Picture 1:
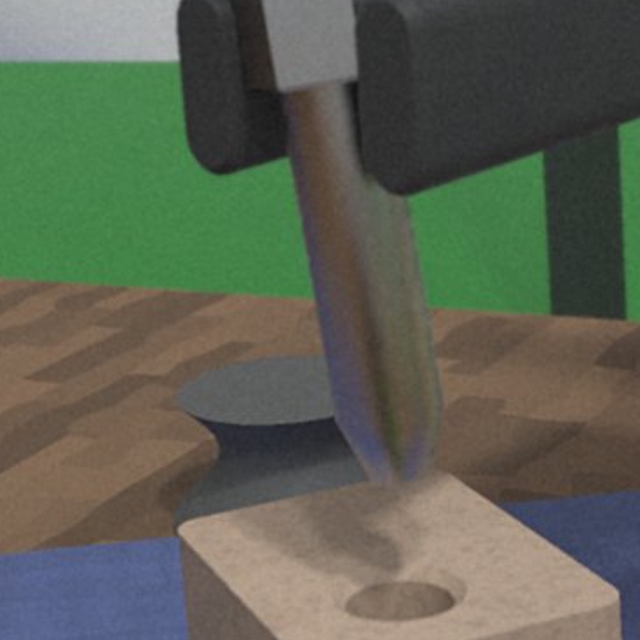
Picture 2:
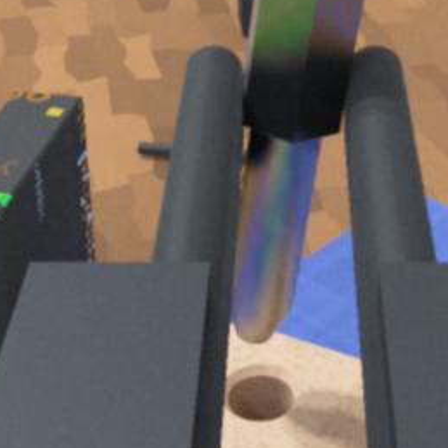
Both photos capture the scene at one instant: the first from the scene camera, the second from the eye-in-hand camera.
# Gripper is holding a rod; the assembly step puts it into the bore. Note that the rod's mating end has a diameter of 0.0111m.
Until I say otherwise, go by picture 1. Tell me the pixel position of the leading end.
(400, 475)
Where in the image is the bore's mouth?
(399, 591)
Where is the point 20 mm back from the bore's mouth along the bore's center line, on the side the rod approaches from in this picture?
(386, 406)
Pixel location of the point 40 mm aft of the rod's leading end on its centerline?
(332, 84)
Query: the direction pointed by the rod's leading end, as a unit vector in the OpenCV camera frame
[0.18, 0.98, 0.10]
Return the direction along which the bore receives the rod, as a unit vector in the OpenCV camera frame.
[0.08, 0.98, 0.20]
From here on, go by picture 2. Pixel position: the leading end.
(253, 331)
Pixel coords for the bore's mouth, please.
(260, 392)
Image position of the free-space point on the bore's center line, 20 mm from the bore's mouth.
(259, 293)
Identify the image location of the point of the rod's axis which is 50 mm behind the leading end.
(297, 60)
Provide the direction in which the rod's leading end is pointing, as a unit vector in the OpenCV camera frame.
[-0.14, 0.90, 0.41]
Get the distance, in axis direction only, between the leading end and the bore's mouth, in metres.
0.013 m
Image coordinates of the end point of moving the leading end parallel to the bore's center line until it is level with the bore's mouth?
(254, 393)
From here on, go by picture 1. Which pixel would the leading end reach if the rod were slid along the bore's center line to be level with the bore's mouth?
(408, 592)
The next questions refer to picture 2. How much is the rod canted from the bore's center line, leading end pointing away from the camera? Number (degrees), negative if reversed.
1
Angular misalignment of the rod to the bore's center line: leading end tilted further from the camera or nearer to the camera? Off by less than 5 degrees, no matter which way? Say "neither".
neither
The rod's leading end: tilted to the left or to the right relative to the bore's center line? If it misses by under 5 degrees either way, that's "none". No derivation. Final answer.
left
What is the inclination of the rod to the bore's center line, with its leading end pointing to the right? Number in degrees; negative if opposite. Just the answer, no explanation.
-8
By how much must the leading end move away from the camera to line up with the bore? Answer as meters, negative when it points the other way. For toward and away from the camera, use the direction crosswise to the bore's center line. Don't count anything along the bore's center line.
0.000
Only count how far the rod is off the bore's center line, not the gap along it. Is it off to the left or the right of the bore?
left
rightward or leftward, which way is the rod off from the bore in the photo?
leftward
